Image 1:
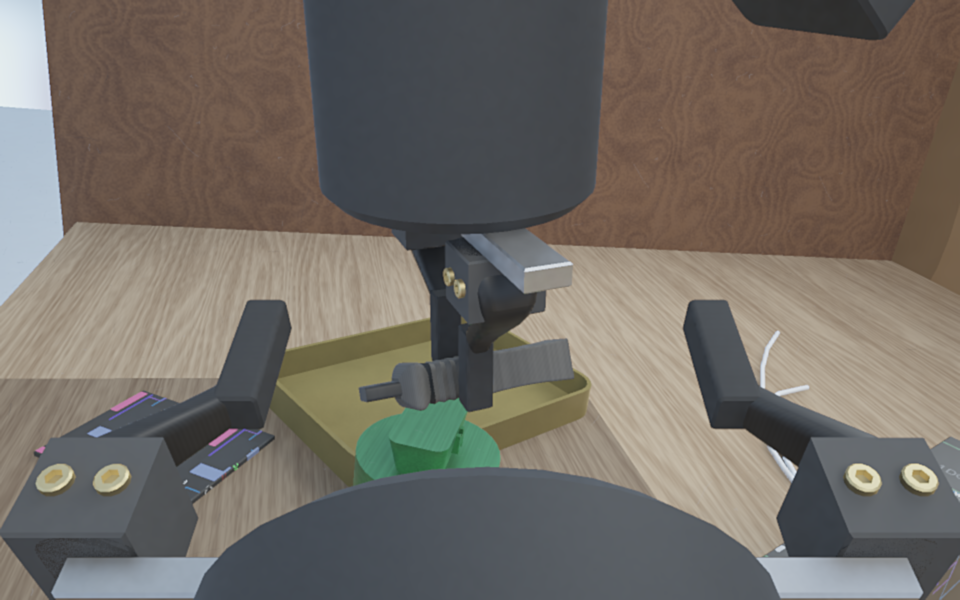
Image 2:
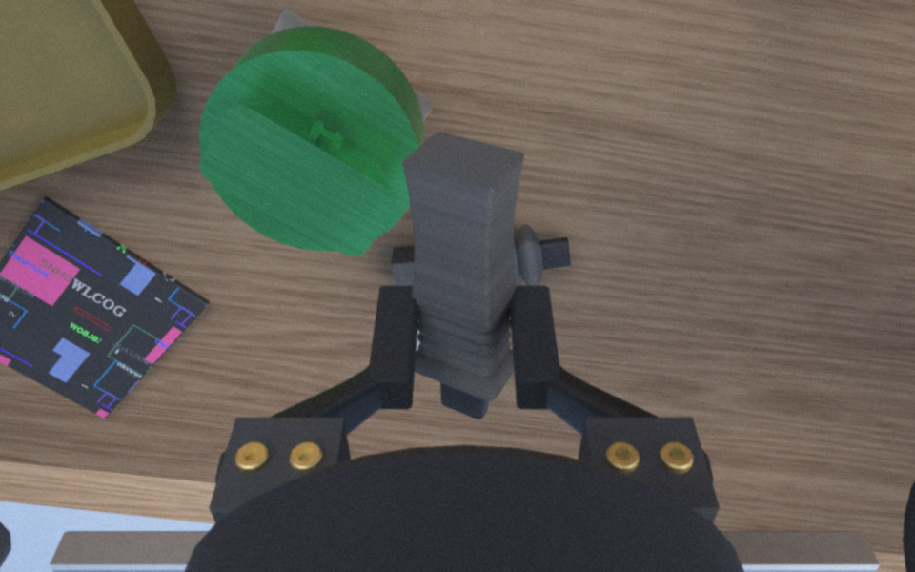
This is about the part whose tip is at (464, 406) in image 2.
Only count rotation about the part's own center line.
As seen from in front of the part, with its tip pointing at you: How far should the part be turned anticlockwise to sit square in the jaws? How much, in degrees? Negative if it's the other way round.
-28

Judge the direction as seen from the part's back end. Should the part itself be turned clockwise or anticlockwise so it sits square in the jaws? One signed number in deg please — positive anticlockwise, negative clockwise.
28
